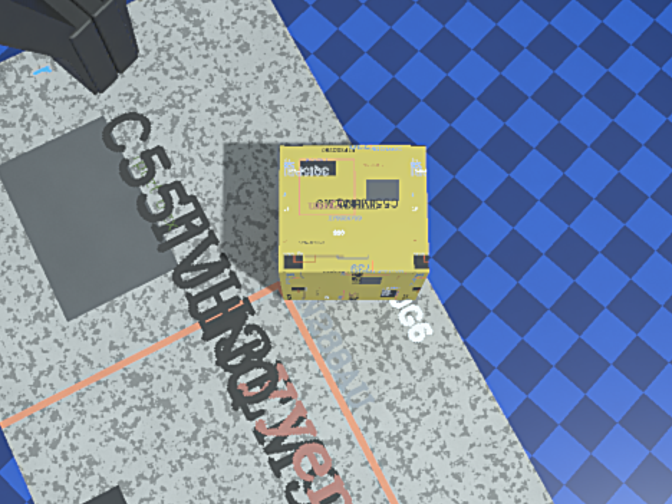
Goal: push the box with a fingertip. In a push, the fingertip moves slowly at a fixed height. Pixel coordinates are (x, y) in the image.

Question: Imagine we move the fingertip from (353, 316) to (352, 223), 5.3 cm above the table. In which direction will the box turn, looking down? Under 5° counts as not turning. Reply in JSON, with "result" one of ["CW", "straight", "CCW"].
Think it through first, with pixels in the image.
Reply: In the image, it goes mostly up.
The center of mass is at (350, 226). Projected to the push's height, it's at (352, 213).
The push's line passes through the center of mass.
Pushing up, through the center of mass, slides it with almost no turn.
Answer: {"result": "straight"}
